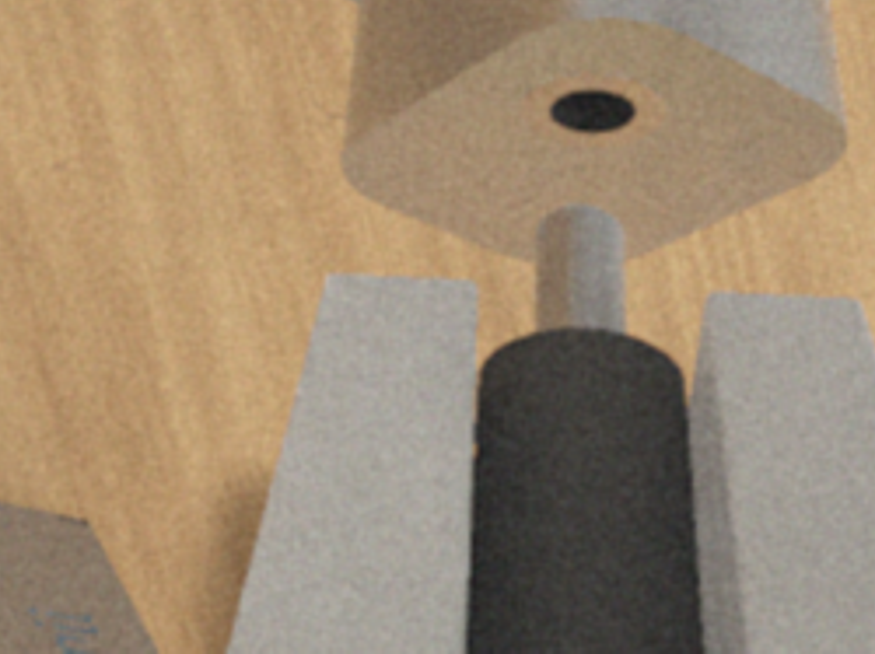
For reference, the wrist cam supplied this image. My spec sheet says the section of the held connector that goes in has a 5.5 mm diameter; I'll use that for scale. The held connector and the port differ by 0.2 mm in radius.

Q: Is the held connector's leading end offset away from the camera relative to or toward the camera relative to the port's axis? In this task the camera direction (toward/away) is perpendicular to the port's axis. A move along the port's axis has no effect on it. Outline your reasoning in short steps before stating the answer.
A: Tip at (579, 222), port at (592, 111)
Gap along the axis ≈ 9.3 mm
Pushed straight in, it lands at (578, 93)
Its miss has a component of 17.7 px toward the camera
Scale that way ≈ 7.67 px/mm
Offset = 17.7 / 7.67 = 2.3 mm
So: Toward

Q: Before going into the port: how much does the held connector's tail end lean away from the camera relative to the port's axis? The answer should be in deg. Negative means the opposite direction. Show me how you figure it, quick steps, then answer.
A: If it were straight, the held connector would be seen about 64° from end-on
It's seen about 54° from end-on
Its tail end leans 64 - 54 = 10° toward the camera, so its tip points away from the camera
So: -10
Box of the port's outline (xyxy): [548, 88, 636, 133]
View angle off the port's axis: 60°
